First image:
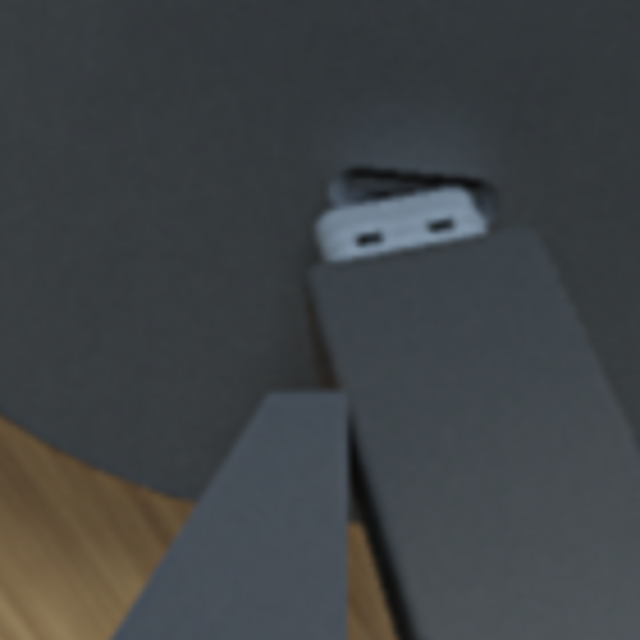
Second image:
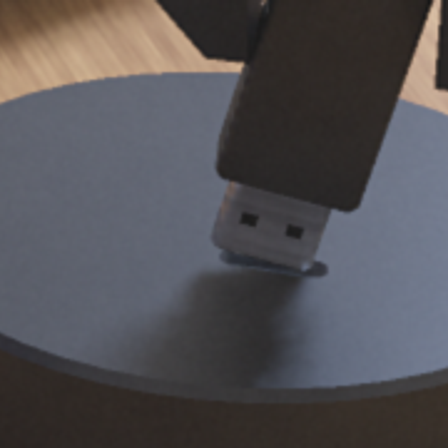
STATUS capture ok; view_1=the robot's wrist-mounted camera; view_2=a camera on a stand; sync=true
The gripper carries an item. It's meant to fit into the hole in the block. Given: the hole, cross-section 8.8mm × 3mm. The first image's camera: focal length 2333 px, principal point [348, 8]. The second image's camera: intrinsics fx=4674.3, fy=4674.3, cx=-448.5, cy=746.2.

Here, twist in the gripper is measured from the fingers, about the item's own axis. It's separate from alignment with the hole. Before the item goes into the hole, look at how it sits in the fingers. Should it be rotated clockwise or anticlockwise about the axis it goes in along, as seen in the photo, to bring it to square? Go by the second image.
It should be rotated clockwise.
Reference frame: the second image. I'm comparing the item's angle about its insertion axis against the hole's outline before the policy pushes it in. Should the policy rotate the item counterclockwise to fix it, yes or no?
No.
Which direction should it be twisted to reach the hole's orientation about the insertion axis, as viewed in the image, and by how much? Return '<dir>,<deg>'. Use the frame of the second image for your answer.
clockwise,10.8
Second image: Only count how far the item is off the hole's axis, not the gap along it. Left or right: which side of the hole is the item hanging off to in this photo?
left
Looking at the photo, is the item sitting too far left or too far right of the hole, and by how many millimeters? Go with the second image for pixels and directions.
Too far left, 1.2 mm
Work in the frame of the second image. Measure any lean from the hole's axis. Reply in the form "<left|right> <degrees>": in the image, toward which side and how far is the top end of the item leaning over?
right 12.5
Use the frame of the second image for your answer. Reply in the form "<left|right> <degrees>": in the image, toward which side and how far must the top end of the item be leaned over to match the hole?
left 12.5
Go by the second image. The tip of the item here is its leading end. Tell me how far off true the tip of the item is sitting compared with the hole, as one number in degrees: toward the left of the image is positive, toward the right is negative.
12.5°
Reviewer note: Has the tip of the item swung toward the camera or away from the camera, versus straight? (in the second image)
The tip has swung 2.2° away from the camera.
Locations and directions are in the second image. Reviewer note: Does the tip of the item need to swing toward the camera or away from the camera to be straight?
The tip needs to swing 2.2° toward the camera.
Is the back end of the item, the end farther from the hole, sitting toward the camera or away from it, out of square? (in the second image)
Toward the camera
